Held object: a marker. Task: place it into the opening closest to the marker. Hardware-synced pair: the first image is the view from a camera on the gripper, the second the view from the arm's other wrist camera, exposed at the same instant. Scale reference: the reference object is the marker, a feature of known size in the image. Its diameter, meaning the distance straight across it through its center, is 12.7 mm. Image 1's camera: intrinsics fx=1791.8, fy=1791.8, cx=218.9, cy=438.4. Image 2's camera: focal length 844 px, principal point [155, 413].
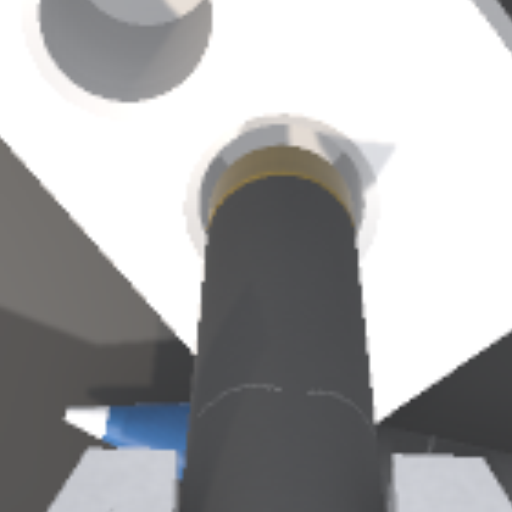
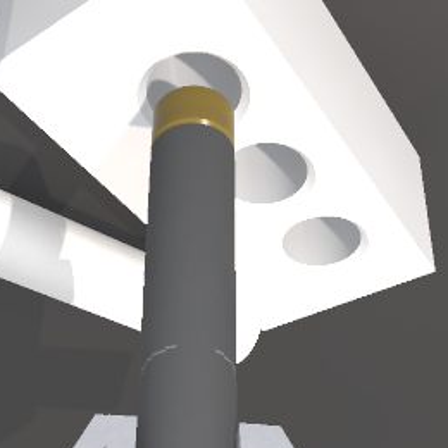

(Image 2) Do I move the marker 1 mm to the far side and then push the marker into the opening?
No. That move goes the wrong way. Shift the marker 1 mm to the near side. Then push it straight in.
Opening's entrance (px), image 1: [281, 209]
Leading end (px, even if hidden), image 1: [281, 210]
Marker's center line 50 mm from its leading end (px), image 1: [281, 484]
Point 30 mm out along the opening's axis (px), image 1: [283, 349]
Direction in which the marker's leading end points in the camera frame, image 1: [0.03, -0.46, 0.89]
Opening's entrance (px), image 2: [193, 98]
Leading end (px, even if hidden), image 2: [193, 113]
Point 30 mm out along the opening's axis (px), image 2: [189, 249]
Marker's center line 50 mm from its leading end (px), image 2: [187, 391]
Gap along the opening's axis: 2 mm
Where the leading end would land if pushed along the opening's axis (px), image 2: [193, 102]
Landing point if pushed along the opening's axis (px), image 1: [280, 200]
